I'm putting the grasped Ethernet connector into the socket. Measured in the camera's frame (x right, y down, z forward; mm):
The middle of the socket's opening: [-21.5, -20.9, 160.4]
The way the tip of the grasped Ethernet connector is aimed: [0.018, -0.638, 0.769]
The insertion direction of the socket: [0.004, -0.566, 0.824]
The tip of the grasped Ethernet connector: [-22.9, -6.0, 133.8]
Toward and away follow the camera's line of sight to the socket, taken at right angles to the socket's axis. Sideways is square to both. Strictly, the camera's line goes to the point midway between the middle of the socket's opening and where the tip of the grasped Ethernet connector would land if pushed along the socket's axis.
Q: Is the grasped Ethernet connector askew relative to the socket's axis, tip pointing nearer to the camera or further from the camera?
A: nearer
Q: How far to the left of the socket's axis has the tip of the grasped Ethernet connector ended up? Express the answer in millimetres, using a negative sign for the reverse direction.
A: 2.0
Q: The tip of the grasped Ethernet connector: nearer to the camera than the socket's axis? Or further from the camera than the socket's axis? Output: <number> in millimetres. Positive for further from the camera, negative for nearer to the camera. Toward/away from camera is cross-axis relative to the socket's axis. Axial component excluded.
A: -2.3
